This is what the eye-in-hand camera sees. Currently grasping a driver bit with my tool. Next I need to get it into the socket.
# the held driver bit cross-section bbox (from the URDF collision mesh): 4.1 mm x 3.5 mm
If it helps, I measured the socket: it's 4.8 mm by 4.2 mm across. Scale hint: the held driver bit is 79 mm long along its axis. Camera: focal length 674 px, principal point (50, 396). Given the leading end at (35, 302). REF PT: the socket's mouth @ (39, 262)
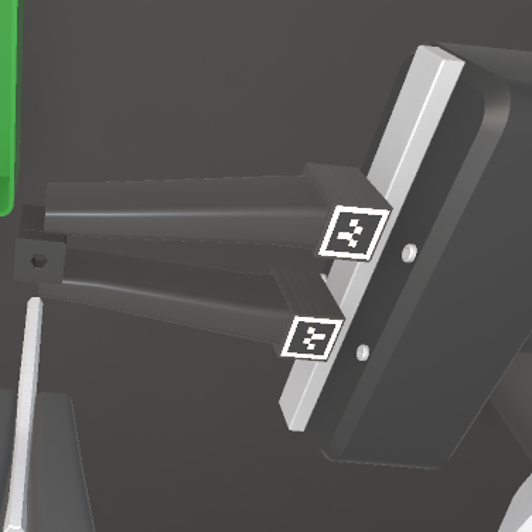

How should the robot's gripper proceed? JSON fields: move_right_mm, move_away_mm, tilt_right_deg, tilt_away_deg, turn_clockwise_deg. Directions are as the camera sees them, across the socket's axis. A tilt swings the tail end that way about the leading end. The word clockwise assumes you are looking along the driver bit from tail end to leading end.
{"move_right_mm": 0.1, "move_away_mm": 0.1, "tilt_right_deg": 0, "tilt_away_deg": 0, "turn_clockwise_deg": 0}
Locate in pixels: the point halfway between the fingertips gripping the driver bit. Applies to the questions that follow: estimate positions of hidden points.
(23, 433)
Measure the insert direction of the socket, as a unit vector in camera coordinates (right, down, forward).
[0.03, -0.63, 0.78]
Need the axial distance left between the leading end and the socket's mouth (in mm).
23.0
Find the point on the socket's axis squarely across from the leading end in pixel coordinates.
(35, 302)
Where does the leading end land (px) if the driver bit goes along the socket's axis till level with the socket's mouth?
(38, 261)
